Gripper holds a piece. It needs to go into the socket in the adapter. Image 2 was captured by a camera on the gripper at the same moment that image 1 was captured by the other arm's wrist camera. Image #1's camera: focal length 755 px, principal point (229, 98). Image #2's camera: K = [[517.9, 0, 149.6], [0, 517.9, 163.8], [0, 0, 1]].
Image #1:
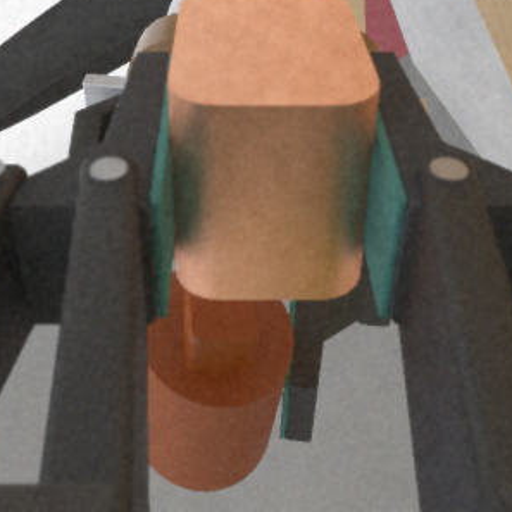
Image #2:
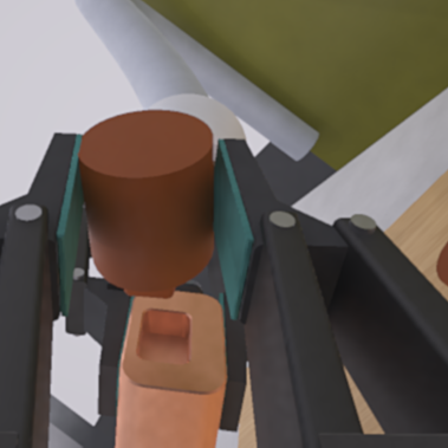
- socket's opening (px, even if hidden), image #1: (246, 212)
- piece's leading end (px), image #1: (221, 298)
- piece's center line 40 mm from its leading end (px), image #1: (202, 413)
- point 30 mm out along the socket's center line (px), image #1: (244, 337)
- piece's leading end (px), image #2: (154, 272)
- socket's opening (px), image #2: (165, 334)
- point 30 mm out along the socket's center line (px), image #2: (173, 246)
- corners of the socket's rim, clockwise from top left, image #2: (144, 308), (190, 313), (189, 364), (136, 357)
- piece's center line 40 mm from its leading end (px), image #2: (145, 139)
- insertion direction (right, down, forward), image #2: [-0.07, 0.92, 0.37]
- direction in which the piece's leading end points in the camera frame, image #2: [0.06, 0.87, 0.48]
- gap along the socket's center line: 24.4 mm
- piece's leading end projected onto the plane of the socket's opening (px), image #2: (148, 343)
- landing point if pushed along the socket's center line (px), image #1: (221, 196)

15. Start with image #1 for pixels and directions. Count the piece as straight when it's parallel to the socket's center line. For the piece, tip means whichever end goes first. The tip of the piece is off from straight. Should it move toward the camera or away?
away

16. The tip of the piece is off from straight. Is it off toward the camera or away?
toward

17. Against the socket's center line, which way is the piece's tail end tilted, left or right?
left

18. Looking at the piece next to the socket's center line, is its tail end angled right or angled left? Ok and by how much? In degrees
left, 7°

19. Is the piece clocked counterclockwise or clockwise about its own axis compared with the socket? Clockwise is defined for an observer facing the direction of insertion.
clockwise

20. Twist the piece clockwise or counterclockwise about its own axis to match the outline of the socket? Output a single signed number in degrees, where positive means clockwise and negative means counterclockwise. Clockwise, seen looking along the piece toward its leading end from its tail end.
-5

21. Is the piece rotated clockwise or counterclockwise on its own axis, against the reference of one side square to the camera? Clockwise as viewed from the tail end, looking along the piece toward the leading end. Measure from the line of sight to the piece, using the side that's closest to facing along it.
clockwise

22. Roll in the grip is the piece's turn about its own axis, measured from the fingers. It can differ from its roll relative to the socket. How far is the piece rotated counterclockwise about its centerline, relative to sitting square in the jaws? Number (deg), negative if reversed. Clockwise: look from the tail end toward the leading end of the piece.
-12

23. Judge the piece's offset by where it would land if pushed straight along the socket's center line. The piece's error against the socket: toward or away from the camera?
Away

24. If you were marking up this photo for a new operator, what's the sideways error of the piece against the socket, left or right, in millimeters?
Left, 4.5 mm

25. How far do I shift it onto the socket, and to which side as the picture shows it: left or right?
4.5 mm to the right
